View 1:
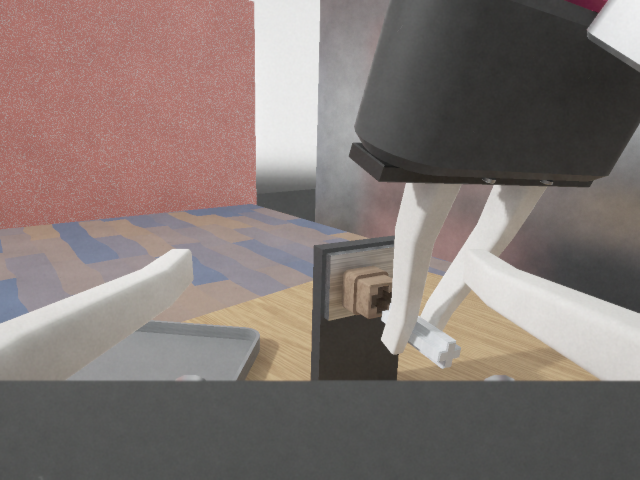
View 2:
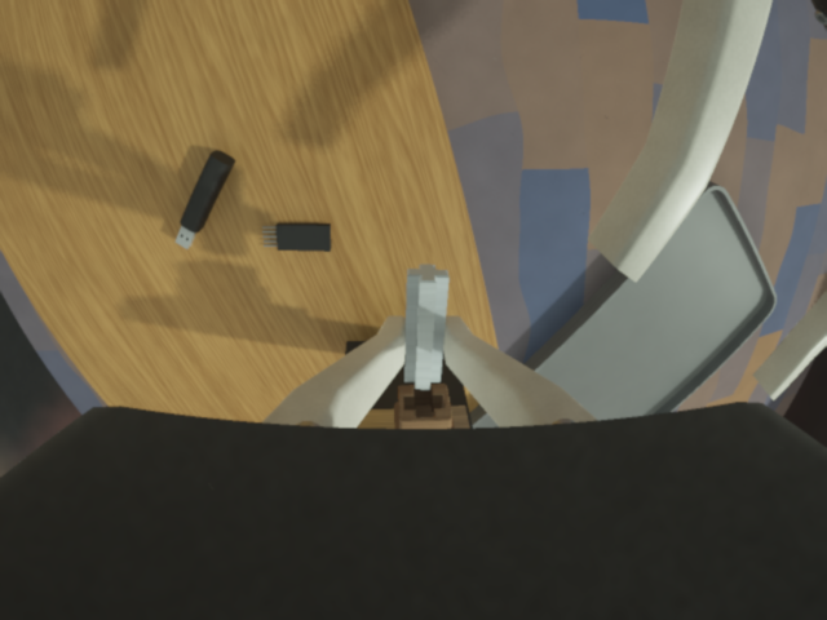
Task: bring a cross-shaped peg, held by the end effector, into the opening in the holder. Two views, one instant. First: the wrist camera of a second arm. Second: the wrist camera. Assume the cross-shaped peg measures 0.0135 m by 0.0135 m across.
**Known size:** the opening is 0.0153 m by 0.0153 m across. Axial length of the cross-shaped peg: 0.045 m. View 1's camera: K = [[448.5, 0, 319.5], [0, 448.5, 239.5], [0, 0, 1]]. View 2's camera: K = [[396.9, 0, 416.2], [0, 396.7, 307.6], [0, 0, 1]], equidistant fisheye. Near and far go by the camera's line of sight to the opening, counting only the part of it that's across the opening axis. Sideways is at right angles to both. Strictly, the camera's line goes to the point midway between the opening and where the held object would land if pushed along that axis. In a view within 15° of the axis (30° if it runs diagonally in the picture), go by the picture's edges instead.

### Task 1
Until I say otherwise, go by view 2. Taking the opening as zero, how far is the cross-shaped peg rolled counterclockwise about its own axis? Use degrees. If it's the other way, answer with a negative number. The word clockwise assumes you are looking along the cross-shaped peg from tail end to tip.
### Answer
-3
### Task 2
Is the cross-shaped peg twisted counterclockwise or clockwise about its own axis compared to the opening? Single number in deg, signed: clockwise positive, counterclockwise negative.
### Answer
3
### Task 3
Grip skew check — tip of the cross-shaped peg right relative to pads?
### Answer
no
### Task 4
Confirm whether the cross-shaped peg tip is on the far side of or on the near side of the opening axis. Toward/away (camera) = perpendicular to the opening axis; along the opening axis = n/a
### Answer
far side
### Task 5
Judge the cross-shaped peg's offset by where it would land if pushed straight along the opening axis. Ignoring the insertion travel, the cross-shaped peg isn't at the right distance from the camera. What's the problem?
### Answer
It's too far from the camera.
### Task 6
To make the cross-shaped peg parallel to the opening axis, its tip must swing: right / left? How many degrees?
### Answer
right, 2 deg
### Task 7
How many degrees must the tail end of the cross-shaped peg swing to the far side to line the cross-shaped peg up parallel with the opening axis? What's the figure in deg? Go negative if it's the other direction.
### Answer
-3
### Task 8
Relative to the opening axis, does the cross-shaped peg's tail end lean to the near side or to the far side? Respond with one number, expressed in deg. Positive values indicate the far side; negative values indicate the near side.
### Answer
3
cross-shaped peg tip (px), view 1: (391, 313)
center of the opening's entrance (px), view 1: (383, 300)
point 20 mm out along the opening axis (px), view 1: (407, 313)
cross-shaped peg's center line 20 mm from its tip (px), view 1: (415, 330)
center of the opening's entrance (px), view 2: (424, 401)
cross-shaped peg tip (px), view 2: (422, 378)
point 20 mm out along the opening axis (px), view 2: (424, 362)
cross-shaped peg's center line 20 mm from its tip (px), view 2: (424, 335)
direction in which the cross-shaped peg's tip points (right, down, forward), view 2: [-0.03, 0.87, 0.50]
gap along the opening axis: 7.4 mm
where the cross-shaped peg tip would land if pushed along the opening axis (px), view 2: (422, 391)
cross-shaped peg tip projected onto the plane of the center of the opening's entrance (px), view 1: (383, 308)
